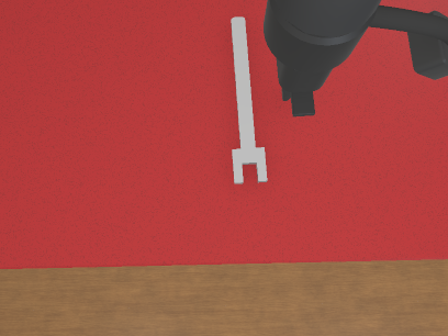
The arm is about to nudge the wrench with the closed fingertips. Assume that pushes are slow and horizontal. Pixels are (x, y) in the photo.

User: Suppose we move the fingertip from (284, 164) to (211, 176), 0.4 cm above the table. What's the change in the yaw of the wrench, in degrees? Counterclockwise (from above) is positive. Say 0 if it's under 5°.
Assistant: -29
